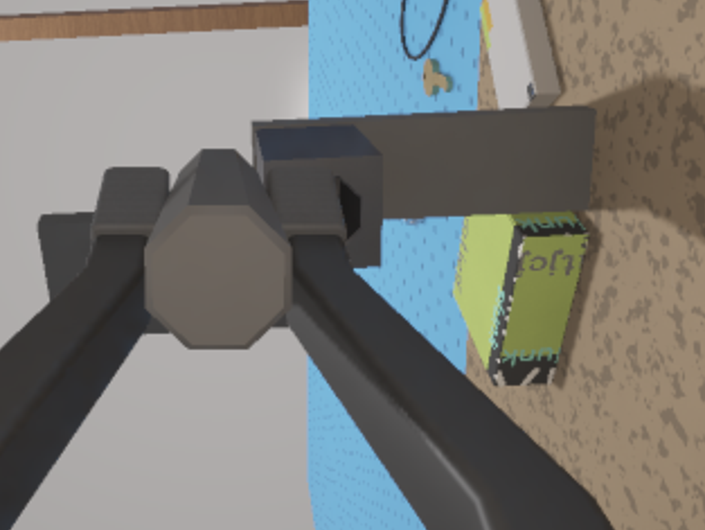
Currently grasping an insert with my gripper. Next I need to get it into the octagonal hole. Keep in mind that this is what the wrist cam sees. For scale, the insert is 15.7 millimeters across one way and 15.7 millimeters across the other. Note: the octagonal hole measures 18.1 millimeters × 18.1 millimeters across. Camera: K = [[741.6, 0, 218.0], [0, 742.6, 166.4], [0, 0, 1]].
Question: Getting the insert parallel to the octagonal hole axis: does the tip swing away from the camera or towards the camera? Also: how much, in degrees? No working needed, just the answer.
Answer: towards, 8°
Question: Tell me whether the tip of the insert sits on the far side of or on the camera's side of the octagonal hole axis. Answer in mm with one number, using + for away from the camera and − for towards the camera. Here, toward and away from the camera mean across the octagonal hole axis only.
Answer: -21.5
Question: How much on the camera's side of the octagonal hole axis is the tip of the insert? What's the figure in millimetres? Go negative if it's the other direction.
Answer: +21.5
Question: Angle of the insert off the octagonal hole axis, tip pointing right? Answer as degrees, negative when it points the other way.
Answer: -2
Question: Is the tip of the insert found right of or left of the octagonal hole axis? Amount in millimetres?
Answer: left, 21.1 mm
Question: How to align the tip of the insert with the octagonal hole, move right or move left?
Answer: right
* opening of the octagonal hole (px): (323, 215)
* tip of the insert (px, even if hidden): (218, 186)
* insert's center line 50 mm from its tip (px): (218, 235)
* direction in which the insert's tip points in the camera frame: [0.00, -0.11, 0.99]
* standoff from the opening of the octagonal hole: 27.9 mm
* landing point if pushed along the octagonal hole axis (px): (218, 155)
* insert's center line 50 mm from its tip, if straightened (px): (219, 284)
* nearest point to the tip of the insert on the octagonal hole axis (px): (342, 256)
